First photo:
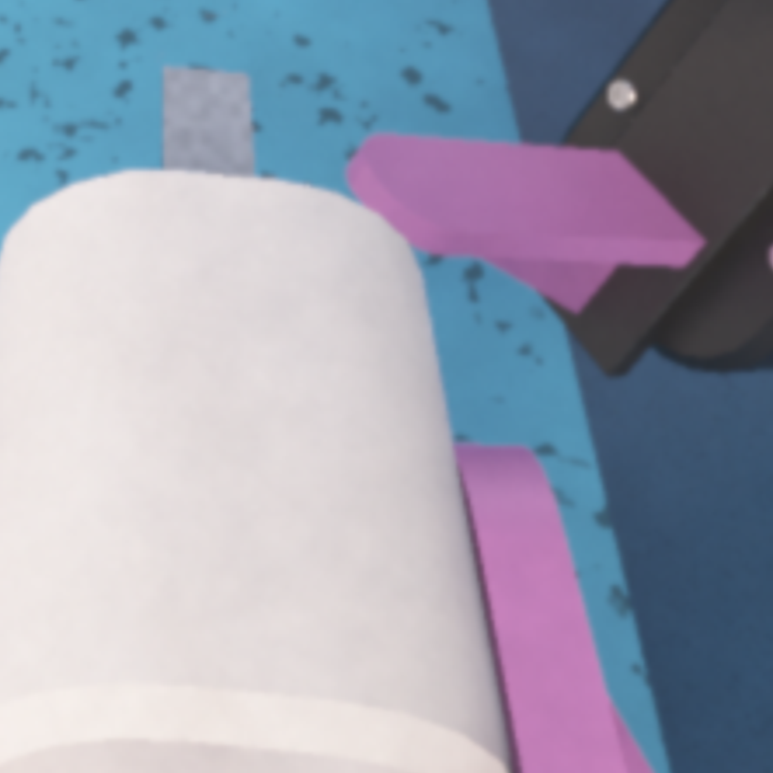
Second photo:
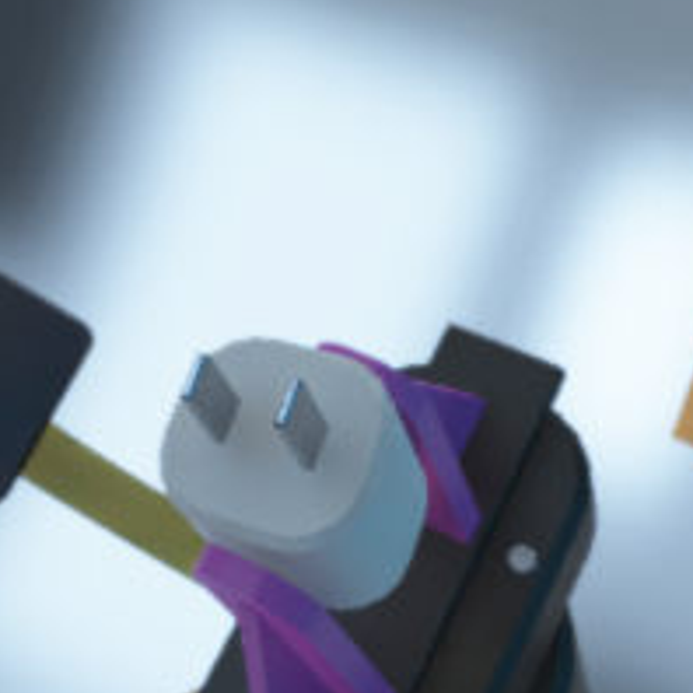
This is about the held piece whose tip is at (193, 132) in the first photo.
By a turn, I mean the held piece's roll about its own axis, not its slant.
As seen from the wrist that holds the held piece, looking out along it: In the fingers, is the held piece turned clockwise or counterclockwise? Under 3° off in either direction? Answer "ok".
Clockwise

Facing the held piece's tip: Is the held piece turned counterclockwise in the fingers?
Yes

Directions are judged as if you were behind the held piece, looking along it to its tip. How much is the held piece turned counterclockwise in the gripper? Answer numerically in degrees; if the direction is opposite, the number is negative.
-8

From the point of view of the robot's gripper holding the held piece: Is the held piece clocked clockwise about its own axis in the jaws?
Yes
